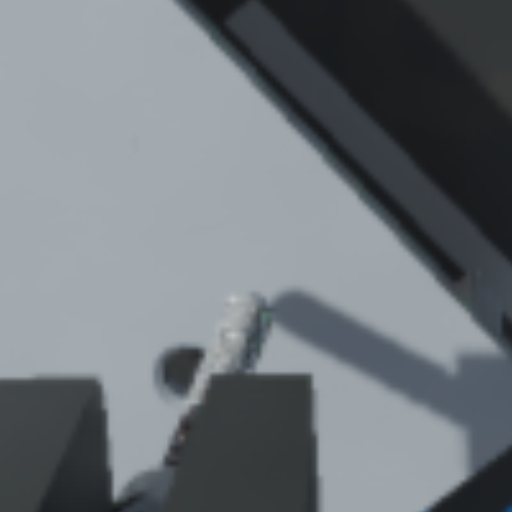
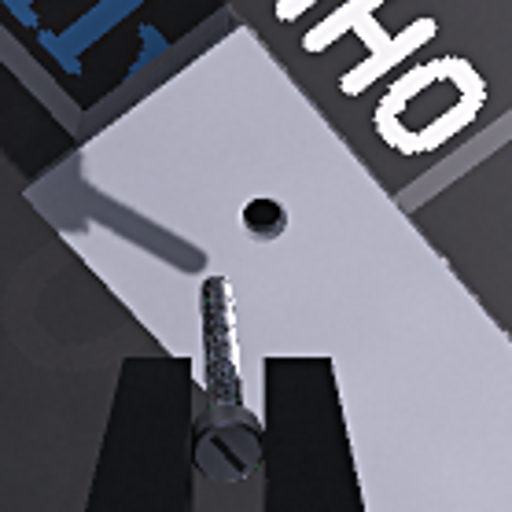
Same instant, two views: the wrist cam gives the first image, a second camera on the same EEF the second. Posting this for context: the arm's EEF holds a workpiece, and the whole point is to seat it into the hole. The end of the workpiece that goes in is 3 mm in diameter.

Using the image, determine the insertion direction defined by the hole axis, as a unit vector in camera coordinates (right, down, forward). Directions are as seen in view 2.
[0.00, -0.41, 0.91]
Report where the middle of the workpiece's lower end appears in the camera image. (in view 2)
[216, 289]
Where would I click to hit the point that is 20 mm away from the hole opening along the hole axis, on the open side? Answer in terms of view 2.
[264, 322]
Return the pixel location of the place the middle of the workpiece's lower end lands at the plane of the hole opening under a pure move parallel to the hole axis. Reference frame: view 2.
[216, 273]
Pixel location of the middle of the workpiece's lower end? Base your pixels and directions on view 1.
[249, 312]
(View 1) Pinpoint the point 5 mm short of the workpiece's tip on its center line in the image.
[235, 349]
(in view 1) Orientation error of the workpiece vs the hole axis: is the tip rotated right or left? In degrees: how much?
right, 3°
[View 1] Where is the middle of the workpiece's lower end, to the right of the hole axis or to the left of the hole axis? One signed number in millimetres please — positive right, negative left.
2.2
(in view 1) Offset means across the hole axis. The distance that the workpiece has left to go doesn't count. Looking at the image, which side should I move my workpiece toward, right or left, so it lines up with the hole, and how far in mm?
Left, 2.2 mm
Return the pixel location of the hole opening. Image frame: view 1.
[191, 377]
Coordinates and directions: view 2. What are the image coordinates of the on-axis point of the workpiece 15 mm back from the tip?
[222, 371]
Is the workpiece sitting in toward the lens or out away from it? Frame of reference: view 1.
in
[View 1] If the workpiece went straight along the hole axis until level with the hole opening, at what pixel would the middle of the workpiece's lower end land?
[255, 291]
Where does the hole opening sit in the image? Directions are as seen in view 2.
[262, 218]
